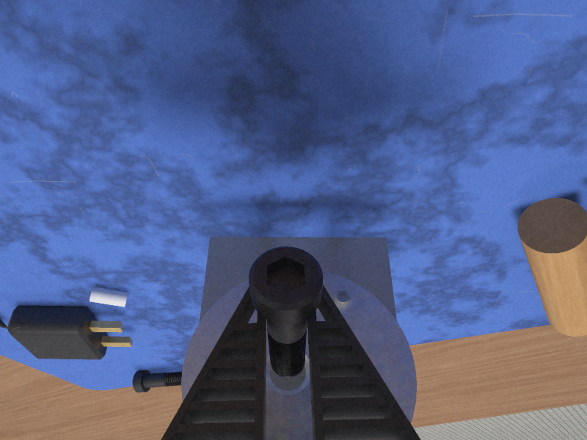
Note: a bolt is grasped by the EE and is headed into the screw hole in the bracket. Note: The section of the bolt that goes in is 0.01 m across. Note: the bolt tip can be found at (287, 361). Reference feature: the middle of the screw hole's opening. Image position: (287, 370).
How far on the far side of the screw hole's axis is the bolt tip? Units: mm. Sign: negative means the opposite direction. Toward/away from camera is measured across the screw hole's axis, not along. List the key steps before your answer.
Tip at (287, 361), screw hole at (287, 370)
Gap along the axis ≈ 16.6 mm
Pushed straight in, it lands at (288, 380)
Its miss has a component of 10.3 px closer to the camera
Scale that way ≈ 3.19 px/mm
Offset = 10.3 / 3.19 = 3.2 mm
Answer: -3.2
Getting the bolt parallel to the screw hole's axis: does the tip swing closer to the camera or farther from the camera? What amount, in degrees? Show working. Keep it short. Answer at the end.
If it were straight, the bolt would be seen about 20° from end-on
It's seen about 22° from end-on
Its tail end leans 22 - 20 = 2° farther from the camera, so its tip points closer to the camera
Answer: Farther, 2 degrees
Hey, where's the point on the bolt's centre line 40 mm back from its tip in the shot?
(286, 291)
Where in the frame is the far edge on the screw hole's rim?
(287, 352)
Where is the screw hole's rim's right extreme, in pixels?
(306, 369)
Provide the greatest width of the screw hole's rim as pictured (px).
37 px
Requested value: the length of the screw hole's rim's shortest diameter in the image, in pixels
36 px
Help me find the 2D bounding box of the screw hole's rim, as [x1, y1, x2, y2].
[269, 352, 306, 388]
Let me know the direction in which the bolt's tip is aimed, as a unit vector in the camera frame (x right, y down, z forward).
[0.00, 0.61, 0.79]
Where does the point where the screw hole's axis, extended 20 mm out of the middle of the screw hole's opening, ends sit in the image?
(287, 346)
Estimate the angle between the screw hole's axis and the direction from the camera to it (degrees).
19 degrees
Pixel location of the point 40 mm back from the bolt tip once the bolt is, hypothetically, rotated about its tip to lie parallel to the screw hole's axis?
(286, 297)
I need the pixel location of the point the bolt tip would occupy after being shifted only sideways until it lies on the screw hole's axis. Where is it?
(287, 350)
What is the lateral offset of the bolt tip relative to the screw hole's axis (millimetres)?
3.2 mm
